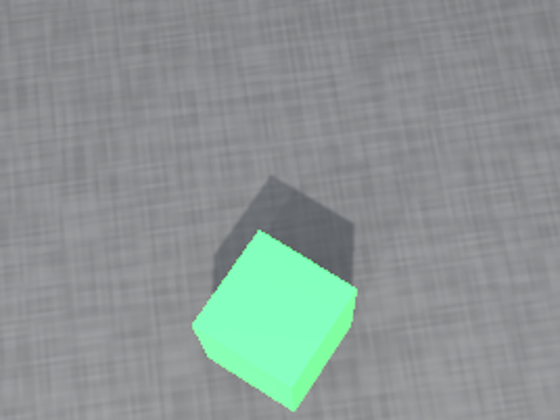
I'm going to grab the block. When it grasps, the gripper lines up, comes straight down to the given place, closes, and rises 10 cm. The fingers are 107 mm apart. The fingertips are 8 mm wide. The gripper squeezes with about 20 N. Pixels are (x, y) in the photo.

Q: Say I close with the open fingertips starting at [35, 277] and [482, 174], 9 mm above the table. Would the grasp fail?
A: Yes
